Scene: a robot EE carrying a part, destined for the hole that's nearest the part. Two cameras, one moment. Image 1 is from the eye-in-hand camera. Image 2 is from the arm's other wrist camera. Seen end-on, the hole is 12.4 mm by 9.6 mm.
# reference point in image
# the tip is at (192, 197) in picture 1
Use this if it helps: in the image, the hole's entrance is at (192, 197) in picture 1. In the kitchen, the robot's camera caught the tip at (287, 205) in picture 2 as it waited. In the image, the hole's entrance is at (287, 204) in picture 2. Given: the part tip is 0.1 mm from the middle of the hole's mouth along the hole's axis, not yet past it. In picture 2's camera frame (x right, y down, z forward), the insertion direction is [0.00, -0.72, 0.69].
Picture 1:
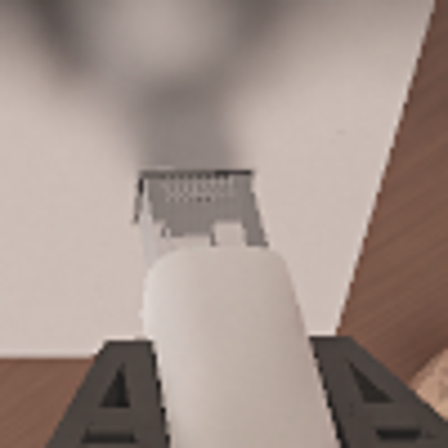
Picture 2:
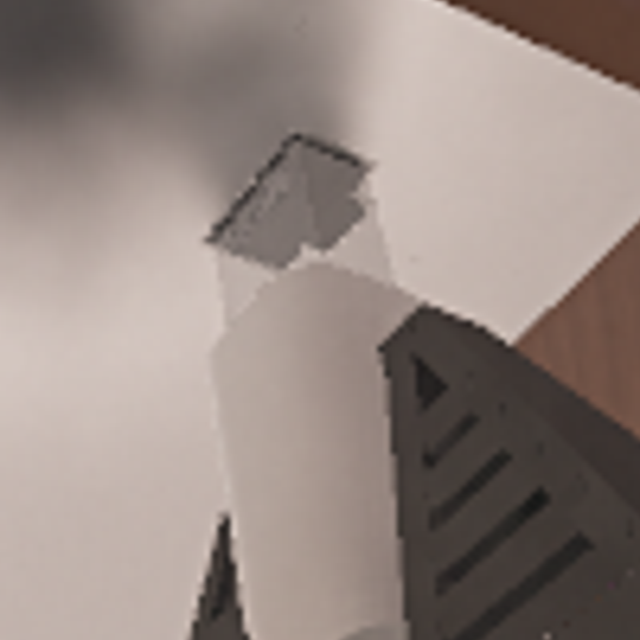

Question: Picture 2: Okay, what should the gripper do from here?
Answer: It's lined up and straight, so push it straight in.
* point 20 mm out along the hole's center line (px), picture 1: (220, 324)
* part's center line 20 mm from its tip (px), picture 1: (220, 325)
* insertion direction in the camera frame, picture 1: [0.00, -0.72, 0.69]
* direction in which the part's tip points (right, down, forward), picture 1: [0.00, -0.72, 0.69]
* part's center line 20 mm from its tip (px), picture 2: (325, 388)
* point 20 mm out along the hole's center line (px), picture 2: (325, 387)
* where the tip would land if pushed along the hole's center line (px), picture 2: (287, 204)
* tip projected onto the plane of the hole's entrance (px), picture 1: (192, 197)

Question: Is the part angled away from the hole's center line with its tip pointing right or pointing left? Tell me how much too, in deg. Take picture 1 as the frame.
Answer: 0°
